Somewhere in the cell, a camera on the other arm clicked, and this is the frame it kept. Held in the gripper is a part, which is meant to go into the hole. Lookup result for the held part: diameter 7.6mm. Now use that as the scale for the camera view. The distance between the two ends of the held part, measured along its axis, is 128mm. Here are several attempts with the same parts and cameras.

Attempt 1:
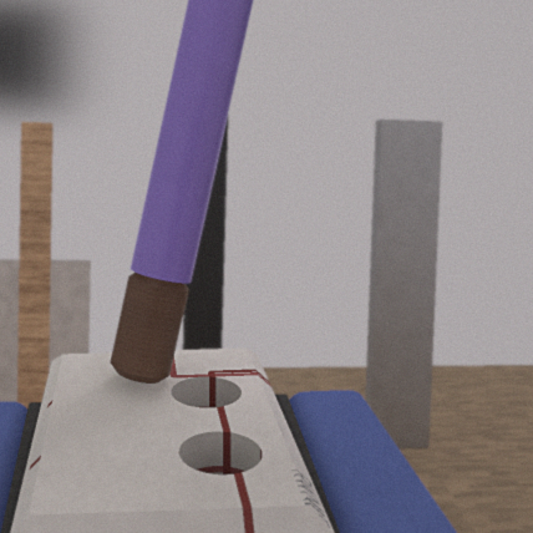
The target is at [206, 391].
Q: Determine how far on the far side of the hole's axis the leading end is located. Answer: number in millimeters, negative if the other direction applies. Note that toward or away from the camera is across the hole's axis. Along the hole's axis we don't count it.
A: +3
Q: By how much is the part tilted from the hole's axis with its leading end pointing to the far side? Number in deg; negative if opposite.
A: -9
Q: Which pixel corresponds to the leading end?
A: [138, 375]
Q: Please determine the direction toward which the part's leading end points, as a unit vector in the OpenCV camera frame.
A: [-0.21, 0.97, 0.09]

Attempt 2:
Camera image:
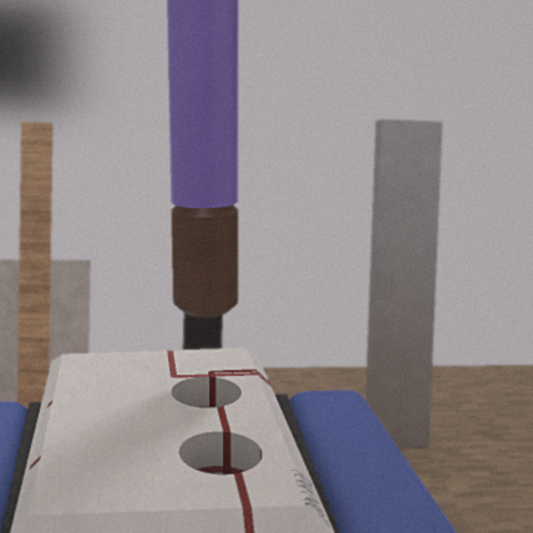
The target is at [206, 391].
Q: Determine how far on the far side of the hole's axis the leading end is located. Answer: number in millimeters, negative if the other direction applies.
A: 0
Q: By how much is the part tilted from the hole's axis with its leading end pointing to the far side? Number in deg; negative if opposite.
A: 0
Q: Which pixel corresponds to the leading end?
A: [205, 309]
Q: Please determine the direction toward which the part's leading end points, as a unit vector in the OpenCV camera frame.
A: [0.03, 0.97, 0.24]
